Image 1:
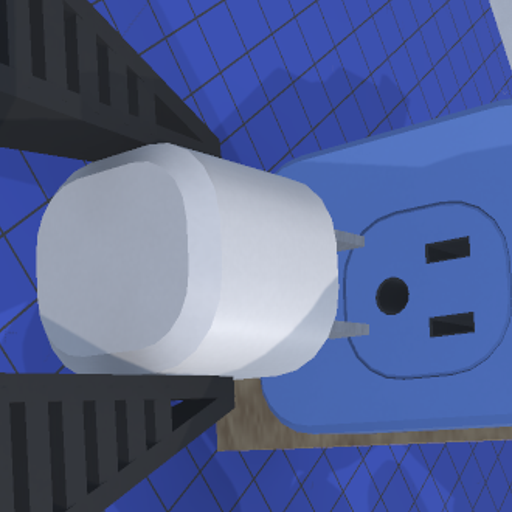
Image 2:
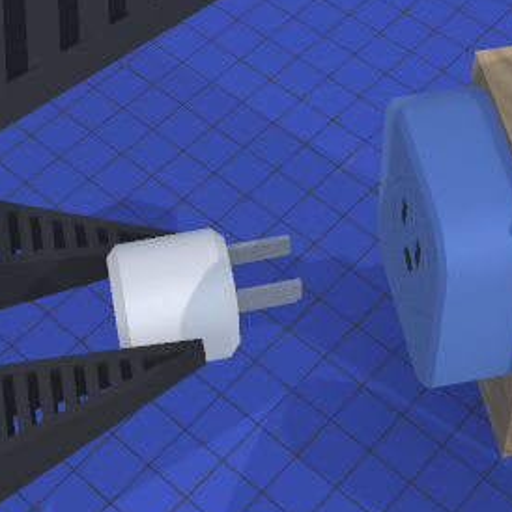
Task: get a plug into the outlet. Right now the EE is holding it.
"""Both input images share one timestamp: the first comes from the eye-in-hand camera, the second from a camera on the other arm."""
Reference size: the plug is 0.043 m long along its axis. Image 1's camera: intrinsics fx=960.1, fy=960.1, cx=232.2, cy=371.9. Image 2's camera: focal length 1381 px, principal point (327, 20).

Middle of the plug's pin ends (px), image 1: (320, 292)
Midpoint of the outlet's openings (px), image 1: (422, 291)
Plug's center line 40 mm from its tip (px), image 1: (126, 264)
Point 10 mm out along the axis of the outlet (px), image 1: (392, 285)
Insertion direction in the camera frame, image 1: [0.64, 0.04, 0.77]
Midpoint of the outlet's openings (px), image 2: (409, 245)
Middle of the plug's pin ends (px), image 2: (295, 278)
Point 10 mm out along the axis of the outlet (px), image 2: (369, 251)
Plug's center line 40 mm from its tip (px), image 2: (128, 309)
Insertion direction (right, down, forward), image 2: [0.98, -0.13, 0.16]
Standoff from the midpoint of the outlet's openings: 28.7 mm
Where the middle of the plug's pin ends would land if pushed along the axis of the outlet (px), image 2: (412, 258)
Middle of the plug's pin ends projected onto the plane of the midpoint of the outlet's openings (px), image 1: (415, 310)

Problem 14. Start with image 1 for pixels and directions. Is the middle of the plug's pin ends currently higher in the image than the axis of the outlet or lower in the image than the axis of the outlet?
Lower

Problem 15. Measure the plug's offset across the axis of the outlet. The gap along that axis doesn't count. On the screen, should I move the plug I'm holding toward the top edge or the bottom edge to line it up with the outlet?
top

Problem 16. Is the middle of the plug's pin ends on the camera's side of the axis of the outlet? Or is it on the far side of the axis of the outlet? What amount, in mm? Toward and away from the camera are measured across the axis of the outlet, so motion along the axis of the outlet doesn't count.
Far side, 0.4 mm

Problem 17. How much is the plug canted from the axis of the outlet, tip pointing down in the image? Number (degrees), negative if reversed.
-1

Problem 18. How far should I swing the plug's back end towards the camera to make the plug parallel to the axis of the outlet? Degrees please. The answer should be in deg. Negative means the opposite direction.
0
